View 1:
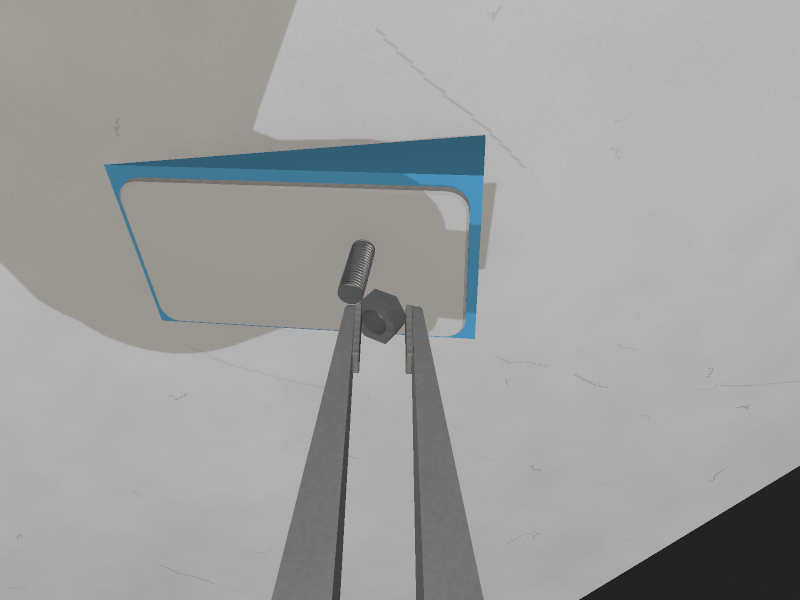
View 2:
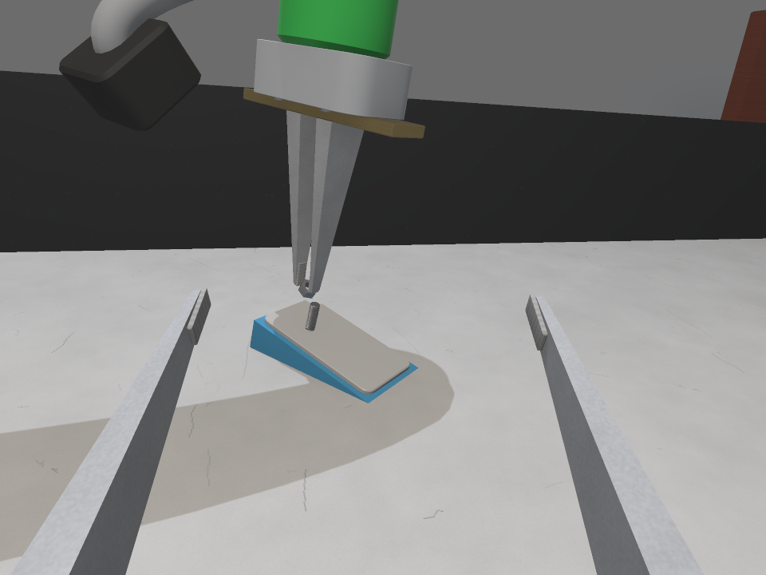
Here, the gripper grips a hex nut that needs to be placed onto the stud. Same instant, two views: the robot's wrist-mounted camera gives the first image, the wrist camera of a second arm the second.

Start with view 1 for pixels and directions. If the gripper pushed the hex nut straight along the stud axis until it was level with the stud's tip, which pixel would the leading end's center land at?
(389, 298)
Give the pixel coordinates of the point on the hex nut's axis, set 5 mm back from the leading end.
(373, 322)
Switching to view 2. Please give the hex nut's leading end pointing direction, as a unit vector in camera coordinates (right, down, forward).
[-0.51, 0.55, 0.66]
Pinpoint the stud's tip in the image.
(315, 304)
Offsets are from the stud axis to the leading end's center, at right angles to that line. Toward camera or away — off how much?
5.8 mm away from the camera.
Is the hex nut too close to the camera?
No.
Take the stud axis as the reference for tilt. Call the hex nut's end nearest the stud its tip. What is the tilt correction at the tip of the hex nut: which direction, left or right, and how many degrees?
Right, 17°
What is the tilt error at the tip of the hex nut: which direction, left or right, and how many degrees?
Left, 17°
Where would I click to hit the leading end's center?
(306, 291)
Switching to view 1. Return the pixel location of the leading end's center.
(387, 309)
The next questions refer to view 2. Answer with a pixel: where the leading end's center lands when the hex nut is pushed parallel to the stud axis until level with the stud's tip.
(305, 297)
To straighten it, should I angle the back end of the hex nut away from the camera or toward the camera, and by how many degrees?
Away from the camera, 19 degrees
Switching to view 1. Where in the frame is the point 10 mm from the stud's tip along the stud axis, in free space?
(341, 324)
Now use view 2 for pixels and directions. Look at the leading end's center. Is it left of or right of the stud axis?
left
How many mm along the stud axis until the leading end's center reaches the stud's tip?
4.0 mm
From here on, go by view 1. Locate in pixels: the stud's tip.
(350, 294)
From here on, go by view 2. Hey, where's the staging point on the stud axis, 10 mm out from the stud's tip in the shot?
(318, 289)
